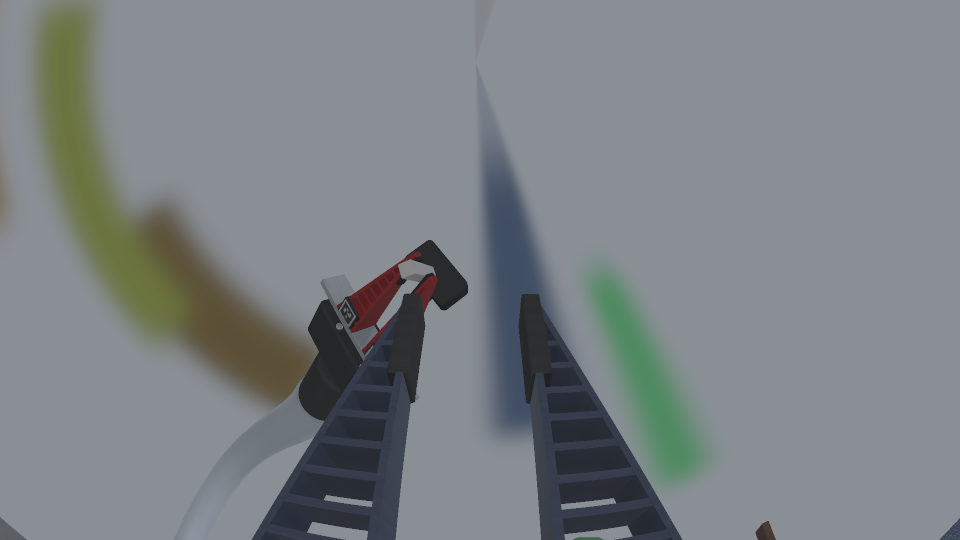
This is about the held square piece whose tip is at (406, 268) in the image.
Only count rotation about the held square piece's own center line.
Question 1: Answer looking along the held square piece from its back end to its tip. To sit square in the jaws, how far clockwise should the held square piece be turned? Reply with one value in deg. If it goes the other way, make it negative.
+17
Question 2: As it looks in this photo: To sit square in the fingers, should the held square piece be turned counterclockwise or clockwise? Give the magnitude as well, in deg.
Counterclockwise, 17°
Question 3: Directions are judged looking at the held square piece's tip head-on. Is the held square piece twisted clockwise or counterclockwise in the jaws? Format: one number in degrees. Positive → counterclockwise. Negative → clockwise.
-17
